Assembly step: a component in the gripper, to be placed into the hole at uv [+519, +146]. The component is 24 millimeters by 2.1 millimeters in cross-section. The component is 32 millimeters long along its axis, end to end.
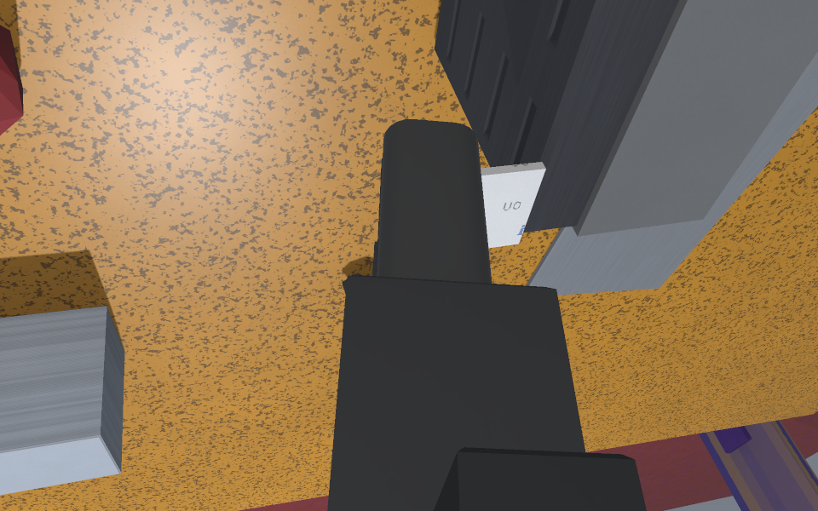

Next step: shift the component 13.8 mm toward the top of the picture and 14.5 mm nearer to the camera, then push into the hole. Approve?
Not yet. That move goes the wrong way. Shift the component 13.8 mm toward the top of the picture and 14.5 mm further from the camera. Then push it straight in.

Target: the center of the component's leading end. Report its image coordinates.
[530, 205]

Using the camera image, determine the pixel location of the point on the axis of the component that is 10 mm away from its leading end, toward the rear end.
[488, 210]

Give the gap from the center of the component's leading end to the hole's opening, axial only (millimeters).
5.2 mm

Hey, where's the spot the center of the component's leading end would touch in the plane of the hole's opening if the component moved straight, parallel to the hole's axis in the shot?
[551, 202]

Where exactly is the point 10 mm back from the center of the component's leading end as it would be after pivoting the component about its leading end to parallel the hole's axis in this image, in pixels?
[488, 210]
